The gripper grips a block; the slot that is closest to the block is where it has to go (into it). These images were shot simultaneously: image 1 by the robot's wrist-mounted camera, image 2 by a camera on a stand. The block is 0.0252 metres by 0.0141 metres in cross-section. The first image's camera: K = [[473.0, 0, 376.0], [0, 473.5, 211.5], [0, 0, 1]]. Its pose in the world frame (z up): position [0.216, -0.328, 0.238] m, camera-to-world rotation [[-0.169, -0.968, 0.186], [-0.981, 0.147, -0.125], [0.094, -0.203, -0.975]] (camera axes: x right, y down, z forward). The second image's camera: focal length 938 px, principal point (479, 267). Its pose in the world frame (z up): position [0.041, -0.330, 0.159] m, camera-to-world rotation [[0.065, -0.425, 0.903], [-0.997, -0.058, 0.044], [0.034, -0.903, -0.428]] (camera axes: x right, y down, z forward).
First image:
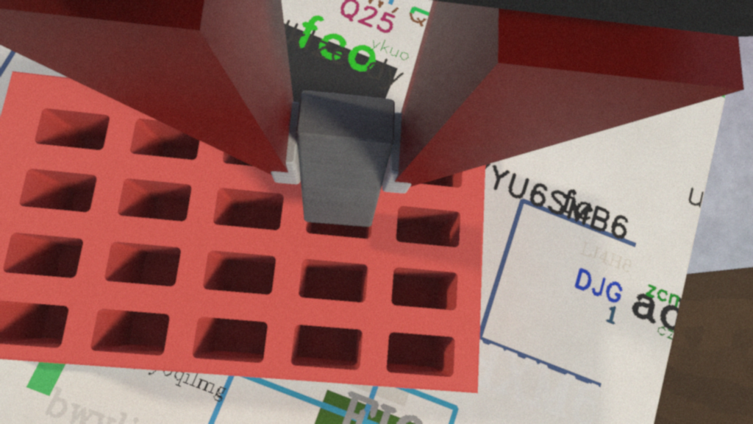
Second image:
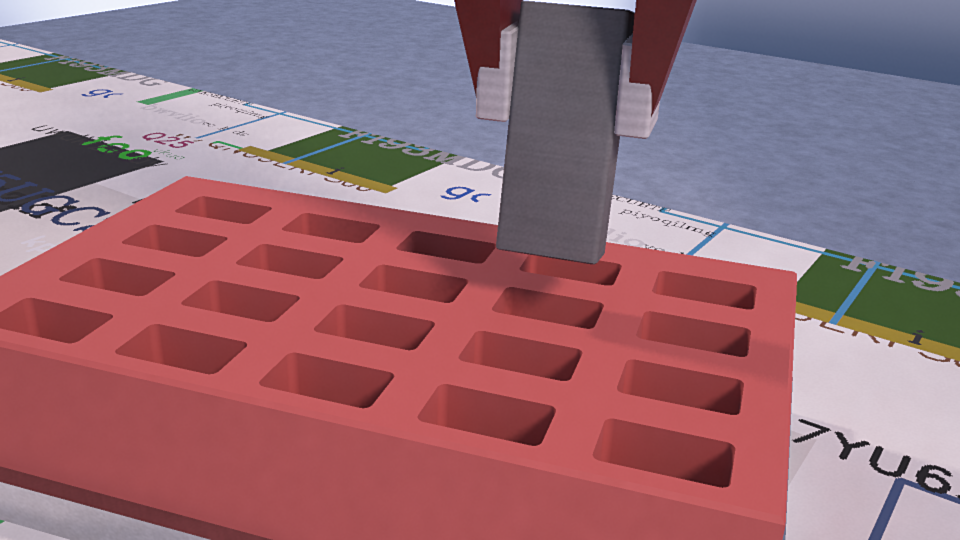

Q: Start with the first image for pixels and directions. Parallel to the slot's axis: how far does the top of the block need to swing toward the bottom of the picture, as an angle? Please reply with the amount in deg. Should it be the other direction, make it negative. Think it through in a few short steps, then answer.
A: Tip at (339, 207)
50 mm back along its center line: (345, 134)
If it were straight, that would be at (342, 168)
The difference has a component of 35.5 px toward the top of the picture
At about 3.46 px/mm, that's 35.5 / 3.46 = 10.3 mm
Its top leans asin(10.3 / 50) = 12° that way, so its tip points toward the bottom of the picture
Answer: 12
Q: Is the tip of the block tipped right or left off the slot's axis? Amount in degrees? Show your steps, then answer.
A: Tip at (339, 207)
50 mm back along its center line: (345, 134)
If it were straight, that would be at (342, 168)
The difference has a component of 2.8 px right
At about 3.63 px/mm, that's 2.8 / 3.63 = 0.8 mm
Its top leans asin(0.8 / 50) = 1° that way, so its tip points left
Answer: Left, 1°
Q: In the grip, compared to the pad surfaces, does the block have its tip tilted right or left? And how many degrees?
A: 0°
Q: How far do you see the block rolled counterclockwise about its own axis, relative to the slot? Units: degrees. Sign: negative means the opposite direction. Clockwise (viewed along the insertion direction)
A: 1
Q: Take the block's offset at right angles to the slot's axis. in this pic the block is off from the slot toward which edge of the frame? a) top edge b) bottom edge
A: a
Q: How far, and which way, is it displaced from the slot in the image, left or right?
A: 0.6 mm left
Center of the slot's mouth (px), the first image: (340, 217)
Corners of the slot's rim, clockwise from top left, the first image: (309, 196), (373, 202), (370, 239), (305, 233)
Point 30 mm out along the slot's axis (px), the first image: (341, 201)
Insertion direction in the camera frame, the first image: [-0.09, 0.20, 0.97]
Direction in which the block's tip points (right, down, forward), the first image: [-0.11, 0.40, 0.91]
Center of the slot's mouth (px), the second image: (548, 307)
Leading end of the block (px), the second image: (550, 251)
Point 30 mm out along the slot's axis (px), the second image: (556, 196)
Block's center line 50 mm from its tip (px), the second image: (574, 45)
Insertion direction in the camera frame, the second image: [-0.03, 0.90, 0.43]
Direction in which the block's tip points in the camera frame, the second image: [-0.10, 0.97, 0.24]
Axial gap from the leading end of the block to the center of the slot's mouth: 14.8 mm
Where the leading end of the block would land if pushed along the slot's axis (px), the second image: (546, 304)
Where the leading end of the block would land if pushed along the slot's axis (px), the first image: (338, 215)
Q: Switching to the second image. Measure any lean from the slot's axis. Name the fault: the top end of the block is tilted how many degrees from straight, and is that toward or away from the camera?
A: 12 degrees away from the camera
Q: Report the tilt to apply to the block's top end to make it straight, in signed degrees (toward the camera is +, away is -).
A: +12°
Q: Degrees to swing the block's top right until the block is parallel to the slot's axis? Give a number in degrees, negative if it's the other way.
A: -2
